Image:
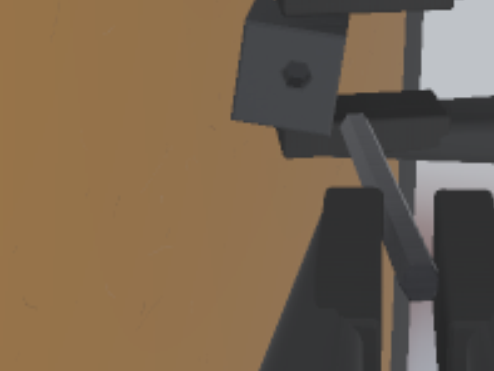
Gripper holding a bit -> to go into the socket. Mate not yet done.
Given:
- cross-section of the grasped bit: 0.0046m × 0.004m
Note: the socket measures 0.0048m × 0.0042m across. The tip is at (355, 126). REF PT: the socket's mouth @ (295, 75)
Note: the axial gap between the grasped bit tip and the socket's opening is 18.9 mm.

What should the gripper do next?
Swing the bit's tail end 9° to the left and 4° away from the viewer, pivoting on its tip. Roll it 9° clockwise, as seen from its tail end. Move the bit 10.3 mm to the left. Then push it straight in.
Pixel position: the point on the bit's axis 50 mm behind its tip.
(418, 276)
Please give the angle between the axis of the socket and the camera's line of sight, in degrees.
18°
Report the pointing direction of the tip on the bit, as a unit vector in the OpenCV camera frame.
[-0.12, -0.16, 0.98]
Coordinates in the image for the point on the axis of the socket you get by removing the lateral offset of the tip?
(285, 115)
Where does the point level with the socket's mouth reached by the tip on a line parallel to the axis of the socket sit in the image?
(358, 85)
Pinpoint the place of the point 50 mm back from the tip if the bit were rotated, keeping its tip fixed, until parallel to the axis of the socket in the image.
(339, 298)
